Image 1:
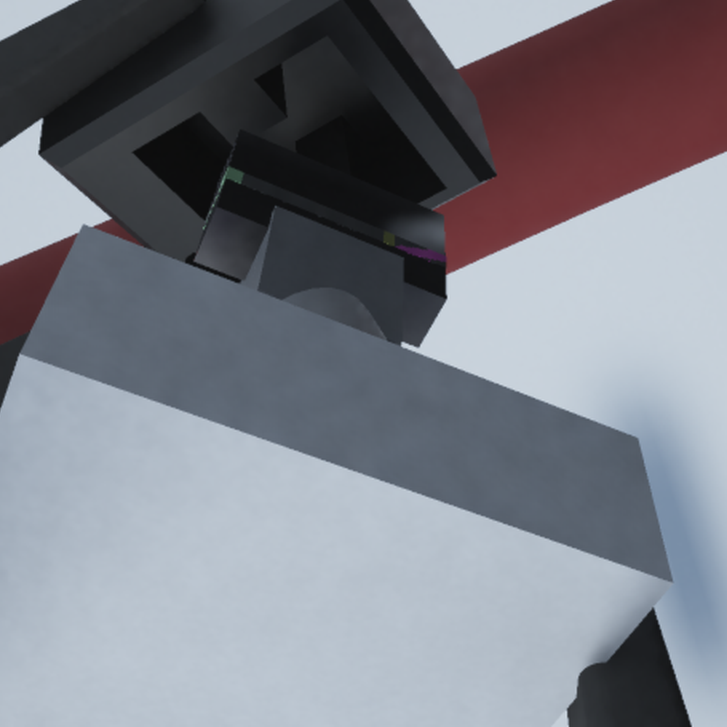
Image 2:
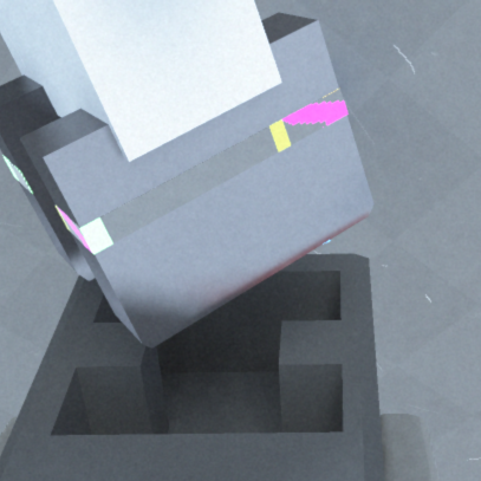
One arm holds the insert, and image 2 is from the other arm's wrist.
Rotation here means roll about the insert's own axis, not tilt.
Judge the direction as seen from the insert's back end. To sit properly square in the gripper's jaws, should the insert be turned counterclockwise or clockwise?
counterclockwise
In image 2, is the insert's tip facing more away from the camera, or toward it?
away
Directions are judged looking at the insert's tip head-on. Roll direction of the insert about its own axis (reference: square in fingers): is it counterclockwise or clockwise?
counterclockwise
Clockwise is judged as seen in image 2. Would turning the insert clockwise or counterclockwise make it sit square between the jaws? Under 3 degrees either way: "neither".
counterclockwise
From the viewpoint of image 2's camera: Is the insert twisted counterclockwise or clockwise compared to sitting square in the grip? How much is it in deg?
26 degrees clockwise
